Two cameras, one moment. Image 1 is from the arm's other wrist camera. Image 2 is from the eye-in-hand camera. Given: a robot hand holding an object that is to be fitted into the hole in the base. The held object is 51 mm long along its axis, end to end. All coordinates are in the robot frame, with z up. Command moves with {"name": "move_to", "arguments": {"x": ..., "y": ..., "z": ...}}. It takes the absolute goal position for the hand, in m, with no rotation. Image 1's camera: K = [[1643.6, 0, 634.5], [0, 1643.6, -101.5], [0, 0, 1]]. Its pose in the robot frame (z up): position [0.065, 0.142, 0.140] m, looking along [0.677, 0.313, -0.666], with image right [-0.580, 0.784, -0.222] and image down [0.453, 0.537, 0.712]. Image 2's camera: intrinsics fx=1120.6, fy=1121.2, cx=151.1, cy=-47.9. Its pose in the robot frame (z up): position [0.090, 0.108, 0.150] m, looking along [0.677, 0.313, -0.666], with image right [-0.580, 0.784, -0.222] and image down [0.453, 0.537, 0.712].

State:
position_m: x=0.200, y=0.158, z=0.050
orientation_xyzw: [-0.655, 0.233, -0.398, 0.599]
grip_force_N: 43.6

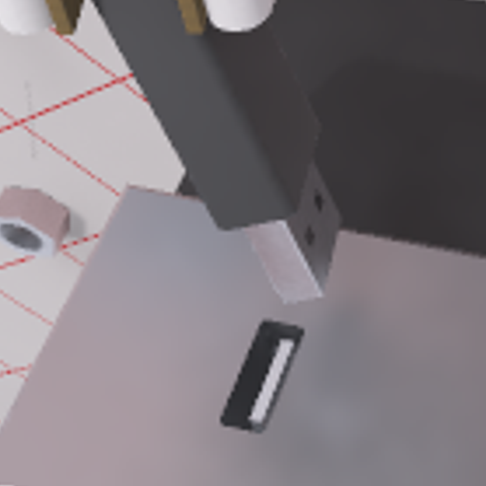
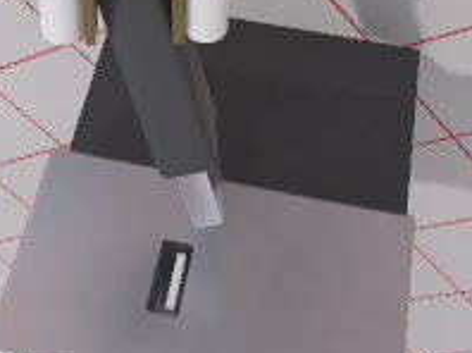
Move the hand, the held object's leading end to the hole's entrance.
{"name": "move_to", "arguments": {"x": 0.211, "y": 0.161, "z": 0.059}}

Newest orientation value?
[-0.655, 0.233, -0.398, 0.599]
